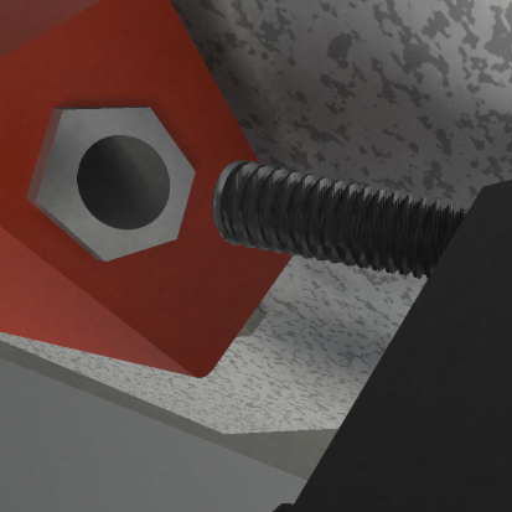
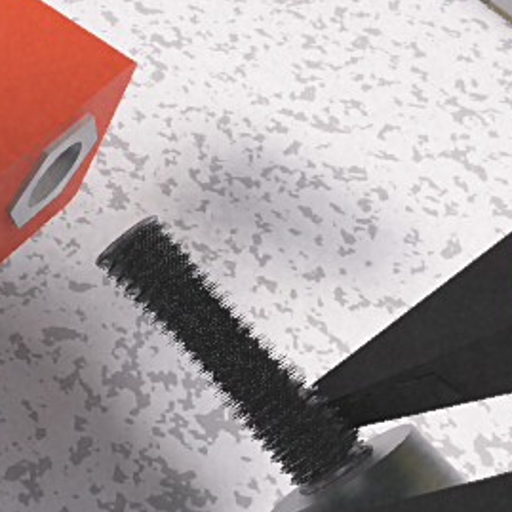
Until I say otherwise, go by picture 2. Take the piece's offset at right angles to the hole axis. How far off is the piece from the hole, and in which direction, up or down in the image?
2 mm down
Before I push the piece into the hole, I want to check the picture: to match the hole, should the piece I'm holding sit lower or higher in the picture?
higher
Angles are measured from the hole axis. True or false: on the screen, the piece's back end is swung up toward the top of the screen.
False
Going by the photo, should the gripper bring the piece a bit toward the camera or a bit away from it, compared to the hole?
A bit toward the camera, 1 mm.
